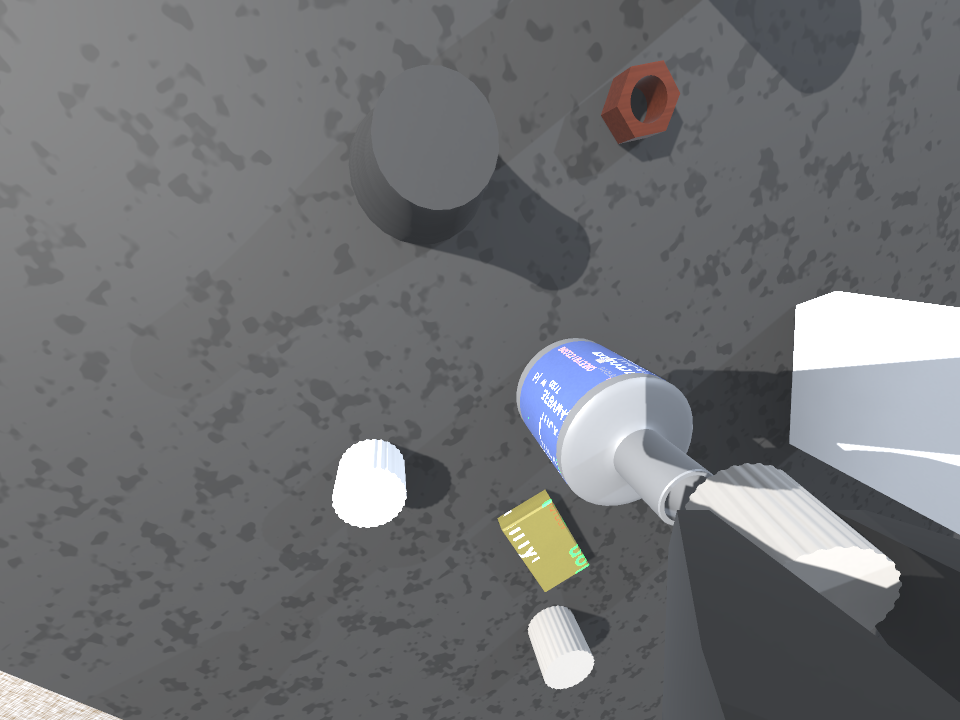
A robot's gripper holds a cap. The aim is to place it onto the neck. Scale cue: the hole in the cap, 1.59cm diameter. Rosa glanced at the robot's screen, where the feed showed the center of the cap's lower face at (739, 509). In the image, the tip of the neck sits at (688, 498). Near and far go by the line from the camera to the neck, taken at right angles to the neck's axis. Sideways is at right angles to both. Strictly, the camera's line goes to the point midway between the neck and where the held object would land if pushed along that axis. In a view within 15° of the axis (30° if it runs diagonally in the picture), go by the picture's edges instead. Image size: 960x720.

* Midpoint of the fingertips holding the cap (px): (761, 525)
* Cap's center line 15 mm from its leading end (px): (800, 577)
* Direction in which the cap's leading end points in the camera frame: [0.00, -0.34, 0.94]
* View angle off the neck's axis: 55°
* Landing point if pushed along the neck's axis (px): (714, 489)
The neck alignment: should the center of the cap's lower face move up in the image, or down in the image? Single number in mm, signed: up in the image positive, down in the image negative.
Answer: -5
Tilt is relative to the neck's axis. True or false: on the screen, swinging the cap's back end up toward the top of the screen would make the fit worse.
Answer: False
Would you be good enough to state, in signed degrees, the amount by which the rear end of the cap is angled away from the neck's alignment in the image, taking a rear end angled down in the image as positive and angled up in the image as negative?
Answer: +9°
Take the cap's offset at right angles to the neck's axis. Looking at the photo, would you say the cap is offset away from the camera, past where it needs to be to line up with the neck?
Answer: Yes
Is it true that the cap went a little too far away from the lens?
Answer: Yes
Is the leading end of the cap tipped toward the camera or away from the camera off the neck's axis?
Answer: Away
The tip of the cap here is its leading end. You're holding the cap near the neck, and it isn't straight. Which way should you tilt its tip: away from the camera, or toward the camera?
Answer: toward
